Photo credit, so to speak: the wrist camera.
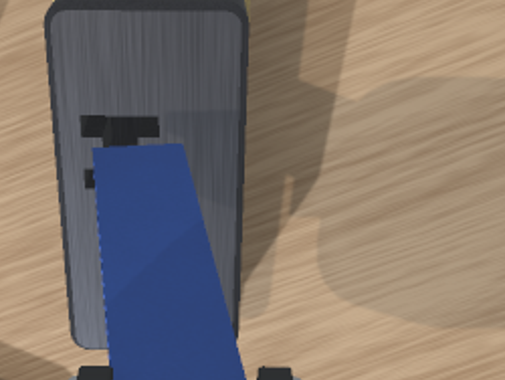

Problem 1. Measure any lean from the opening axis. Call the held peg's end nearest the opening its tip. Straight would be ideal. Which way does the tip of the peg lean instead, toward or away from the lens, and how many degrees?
Toward the lens, 5°

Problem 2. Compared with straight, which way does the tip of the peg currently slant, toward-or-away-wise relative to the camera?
Toward the camera

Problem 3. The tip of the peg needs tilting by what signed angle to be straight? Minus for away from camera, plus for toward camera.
-5°

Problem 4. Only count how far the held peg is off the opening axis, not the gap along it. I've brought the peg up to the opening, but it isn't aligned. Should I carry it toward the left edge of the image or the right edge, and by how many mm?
The left edge, 5.3 mm

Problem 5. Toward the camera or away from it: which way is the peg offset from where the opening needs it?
Toward

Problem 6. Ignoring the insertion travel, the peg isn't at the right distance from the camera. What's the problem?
It's too close to the camera.

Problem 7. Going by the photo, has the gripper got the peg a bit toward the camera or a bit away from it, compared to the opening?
A bit toward the camera, 5.7 mm.

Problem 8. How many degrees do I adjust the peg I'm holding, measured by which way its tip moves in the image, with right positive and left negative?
9°
